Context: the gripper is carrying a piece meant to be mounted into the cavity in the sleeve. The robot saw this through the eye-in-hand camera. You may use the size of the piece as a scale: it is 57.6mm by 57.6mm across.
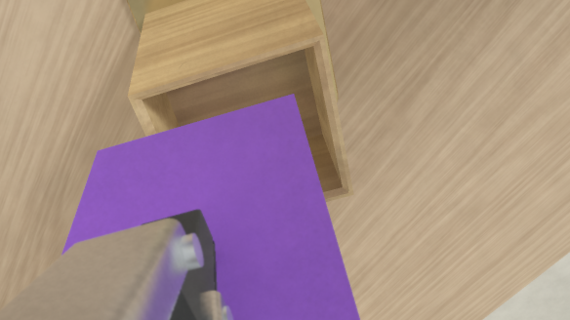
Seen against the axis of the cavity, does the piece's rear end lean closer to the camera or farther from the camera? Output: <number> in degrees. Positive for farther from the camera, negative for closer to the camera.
-2
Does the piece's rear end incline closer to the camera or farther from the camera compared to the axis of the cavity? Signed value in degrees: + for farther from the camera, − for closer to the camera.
-2
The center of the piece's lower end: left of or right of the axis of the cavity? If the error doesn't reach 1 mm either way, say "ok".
Left
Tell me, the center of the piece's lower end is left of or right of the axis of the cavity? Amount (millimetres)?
10.9 mm left
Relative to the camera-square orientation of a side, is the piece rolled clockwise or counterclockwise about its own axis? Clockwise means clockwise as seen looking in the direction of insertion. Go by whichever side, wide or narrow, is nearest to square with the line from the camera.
Counterclockwise
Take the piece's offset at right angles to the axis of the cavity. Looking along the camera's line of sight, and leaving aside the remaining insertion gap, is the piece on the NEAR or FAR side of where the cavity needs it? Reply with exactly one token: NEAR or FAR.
NEAR
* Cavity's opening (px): (249, 149)
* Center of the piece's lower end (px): (222, 202)
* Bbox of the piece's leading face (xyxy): [97, 92, 331, 285]
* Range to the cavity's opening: 19.4 cm
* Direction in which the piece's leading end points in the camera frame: [0.00, -0.60, 0.80]
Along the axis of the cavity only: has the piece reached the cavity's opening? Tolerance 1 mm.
No
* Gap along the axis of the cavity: 35.1 mm
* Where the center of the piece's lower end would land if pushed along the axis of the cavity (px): (218, 142)
